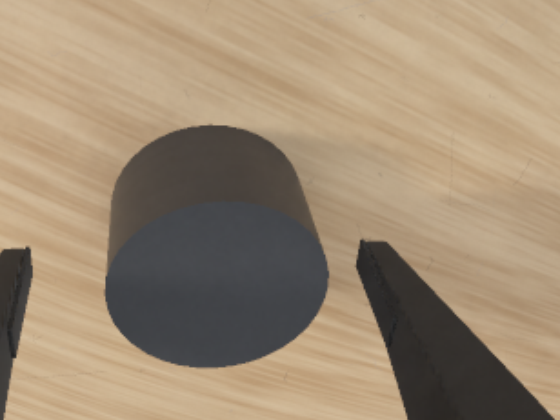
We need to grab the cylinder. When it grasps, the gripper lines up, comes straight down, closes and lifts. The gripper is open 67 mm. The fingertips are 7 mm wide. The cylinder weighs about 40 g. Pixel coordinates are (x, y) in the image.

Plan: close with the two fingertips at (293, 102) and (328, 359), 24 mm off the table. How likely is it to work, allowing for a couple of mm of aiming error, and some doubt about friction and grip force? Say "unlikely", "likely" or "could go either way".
unlikely
